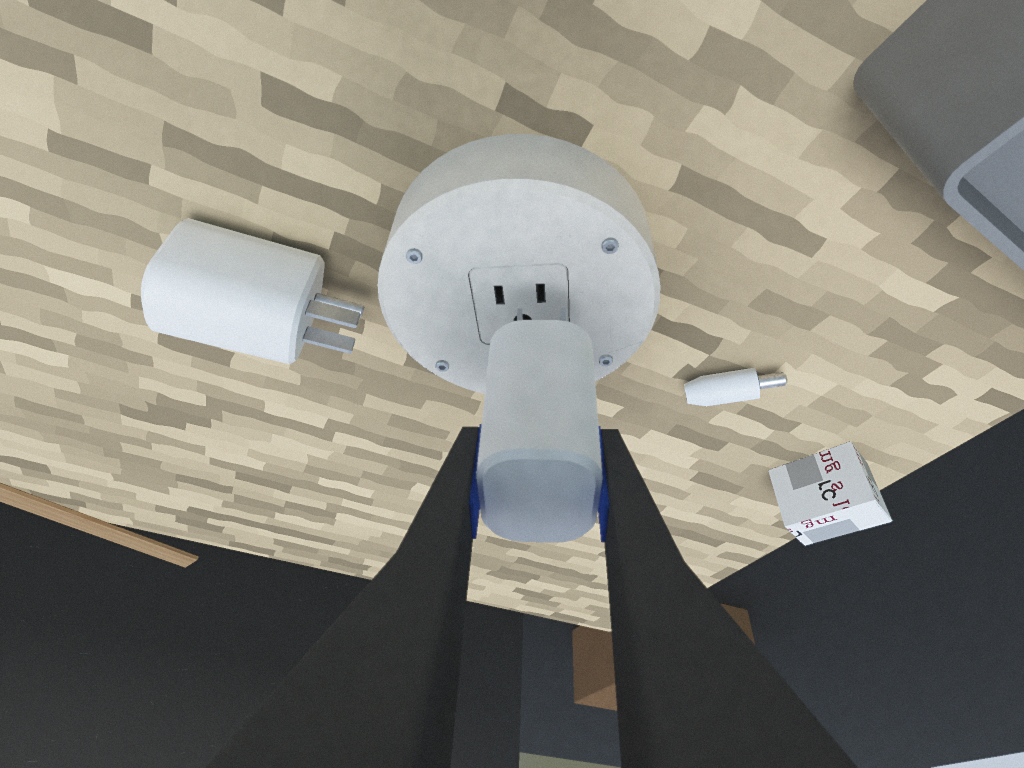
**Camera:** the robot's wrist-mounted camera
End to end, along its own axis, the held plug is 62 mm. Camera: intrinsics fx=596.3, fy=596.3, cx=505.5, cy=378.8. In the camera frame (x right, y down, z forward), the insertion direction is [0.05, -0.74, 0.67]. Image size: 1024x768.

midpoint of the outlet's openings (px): [521, 307]
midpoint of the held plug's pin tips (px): [541, 329]
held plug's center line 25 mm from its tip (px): [540, 388]
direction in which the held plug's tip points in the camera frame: [0.05, -0.71, 0.70]
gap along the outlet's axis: 7.4 mm
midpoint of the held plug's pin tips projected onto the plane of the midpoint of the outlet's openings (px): [541, 312]
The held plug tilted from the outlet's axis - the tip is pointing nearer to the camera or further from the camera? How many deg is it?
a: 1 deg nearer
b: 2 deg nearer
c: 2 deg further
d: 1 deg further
c
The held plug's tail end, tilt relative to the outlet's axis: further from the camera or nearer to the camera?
nearer
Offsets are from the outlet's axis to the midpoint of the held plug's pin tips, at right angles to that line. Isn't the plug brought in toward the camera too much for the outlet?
No
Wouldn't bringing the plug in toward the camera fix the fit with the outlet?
Yes
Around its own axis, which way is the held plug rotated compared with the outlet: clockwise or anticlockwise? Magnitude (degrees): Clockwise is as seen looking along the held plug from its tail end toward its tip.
4 deg clockwise
